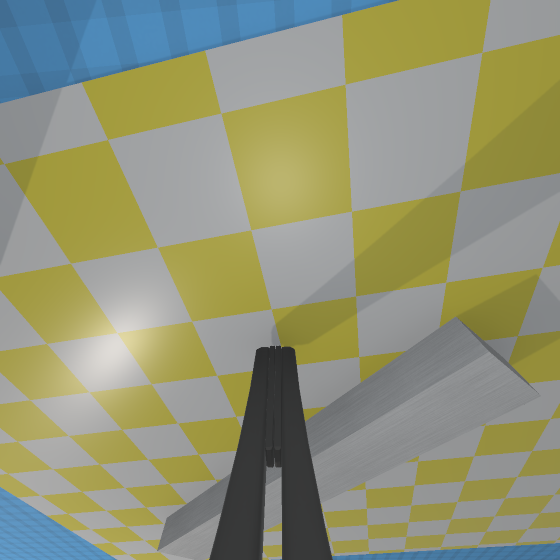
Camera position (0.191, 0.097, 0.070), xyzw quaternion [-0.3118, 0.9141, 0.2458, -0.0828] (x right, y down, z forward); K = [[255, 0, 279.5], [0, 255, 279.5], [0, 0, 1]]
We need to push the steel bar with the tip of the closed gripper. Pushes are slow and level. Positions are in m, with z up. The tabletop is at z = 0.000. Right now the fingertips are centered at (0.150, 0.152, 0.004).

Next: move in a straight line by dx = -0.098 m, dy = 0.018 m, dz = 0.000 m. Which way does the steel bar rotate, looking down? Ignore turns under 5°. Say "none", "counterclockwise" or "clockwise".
clockwise
